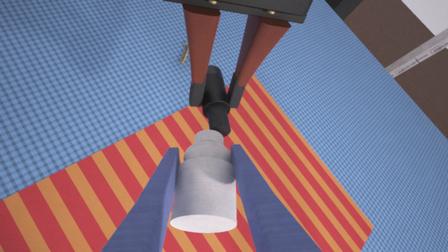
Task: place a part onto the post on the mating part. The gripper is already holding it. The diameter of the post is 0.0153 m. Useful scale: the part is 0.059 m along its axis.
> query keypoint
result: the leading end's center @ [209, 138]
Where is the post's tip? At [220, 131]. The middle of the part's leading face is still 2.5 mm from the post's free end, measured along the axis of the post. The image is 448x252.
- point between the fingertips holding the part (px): [205, 155]
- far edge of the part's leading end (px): [210, 145]
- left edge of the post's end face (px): [210, 133]
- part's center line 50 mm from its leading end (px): [204, 208]
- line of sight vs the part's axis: 55.0°
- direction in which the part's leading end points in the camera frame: [0.01, -0.79, 0.62]
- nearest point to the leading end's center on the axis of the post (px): [221, 134]
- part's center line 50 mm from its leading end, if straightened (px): [219, 207]
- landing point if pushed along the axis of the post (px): [208, 135]

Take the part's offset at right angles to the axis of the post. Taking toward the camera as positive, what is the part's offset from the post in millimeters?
-1.9 mm

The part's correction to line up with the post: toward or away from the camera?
Toward

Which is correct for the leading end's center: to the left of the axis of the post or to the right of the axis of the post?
left

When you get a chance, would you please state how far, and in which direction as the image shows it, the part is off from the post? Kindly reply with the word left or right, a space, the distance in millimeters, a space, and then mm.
left 8.8 mm

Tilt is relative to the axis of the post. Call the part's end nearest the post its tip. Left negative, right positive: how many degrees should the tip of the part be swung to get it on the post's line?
-9.9°

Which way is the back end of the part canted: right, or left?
It's canted left.
